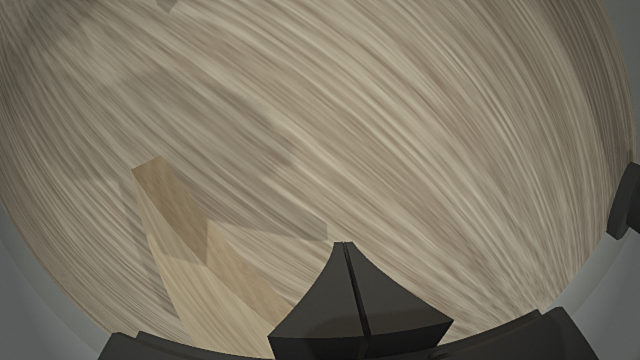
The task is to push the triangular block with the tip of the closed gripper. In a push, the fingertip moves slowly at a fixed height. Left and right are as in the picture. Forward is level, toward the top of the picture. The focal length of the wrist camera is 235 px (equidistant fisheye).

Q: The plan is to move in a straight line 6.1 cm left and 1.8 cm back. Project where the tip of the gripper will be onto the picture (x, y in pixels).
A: (212, 276)

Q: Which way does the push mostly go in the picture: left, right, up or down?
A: left

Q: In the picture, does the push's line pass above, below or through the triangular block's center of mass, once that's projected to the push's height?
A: Above it

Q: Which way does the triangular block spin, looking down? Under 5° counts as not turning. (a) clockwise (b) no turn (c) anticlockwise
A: c
